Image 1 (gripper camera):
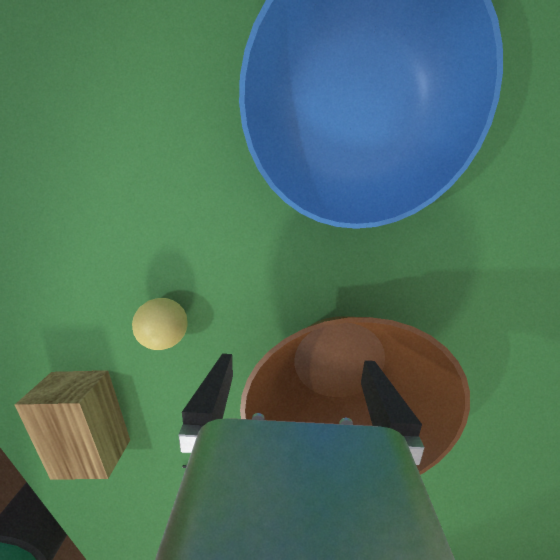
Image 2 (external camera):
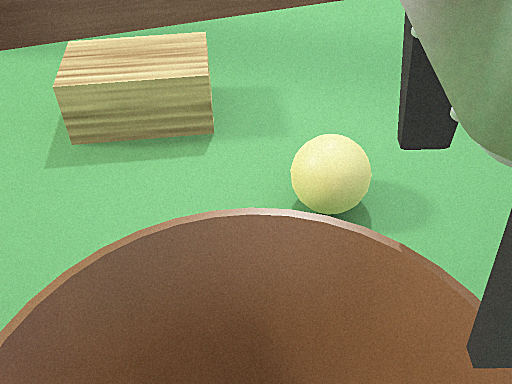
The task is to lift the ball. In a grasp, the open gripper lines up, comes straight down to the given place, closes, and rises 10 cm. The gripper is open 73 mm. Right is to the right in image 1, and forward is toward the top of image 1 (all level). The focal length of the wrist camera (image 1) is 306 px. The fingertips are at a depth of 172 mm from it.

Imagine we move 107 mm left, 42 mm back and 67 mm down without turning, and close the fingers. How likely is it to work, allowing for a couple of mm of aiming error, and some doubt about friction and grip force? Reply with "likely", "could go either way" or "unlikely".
unlikely
